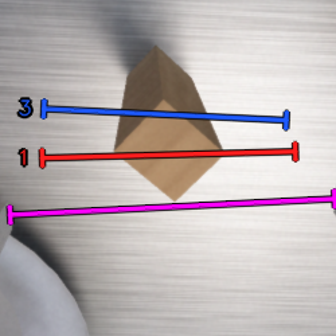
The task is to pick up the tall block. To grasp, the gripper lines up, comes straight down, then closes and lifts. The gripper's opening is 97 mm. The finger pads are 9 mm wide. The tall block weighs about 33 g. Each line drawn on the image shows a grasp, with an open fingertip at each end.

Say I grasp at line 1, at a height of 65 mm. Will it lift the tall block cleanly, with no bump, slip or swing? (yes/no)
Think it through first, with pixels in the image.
Open fingertips: (42, 158) and (295, 151)
Way in: clear.
The fingers overlap it by 32 mm from their tips.
They only catch its edge, so the first finger pushes it aside.
Answer: no
